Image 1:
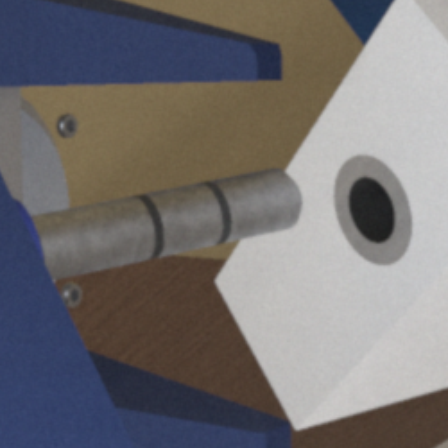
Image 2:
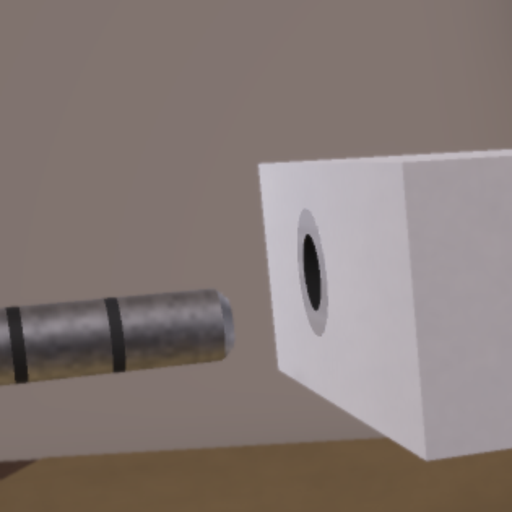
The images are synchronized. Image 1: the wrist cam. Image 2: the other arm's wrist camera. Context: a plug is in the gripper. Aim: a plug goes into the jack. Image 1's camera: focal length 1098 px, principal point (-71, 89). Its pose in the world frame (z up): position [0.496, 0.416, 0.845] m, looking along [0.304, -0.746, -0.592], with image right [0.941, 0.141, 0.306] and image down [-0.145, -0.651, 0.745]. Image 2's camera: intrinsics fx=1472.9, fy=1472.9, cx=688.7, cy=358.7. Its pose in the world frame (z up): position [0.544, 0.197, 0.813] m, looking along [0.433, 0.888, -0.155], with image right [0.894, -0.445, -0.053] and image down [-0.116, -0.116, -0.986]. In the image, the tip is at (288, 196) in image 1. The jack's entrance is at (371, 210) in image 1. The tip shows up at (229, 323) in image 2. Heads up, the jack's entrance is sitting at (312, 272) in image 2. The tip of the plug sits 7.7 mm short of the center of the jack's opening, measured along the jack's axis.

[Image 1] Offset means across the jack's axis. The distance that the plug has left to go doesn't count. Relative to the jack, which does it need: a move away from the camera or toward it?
toward

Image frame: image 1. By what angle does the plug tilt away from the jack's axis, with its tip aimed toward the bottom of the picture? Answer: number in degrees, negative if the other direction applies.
0.0

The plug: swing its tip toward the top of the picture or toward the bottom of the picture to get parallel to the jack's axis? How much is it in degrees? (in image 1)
0.0°

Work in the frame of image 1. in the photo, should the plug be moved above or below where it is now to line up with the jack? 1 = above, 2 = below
2

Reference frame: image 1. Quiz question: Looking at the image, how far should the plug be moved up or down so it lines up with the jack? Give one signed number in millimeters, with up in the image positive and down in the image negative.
-3.0 mm

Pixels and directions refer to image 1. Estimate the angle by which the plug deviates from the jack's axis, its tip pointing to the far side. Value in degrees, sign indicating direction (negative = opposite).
0.0

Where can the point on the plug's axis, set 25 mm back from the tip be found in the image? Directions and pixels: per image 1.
(69, 242)

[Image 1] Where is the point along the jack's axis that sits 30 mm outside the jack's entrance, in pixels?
(111, 266)

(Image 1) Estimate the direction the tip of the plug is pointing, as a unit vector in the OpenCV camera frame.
[0.94, -0.14, 0.30]

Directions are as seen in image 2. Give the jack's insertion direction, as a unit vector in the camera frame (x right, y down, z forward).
[0.89, -0.12, 0.43]

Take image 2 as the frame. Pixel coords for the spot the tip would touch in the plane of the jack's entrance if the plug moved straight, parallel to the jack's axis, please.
(317, 314)

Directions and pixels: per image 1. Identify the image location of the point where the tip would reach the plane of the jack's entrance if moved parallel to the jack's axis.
(349, 184)
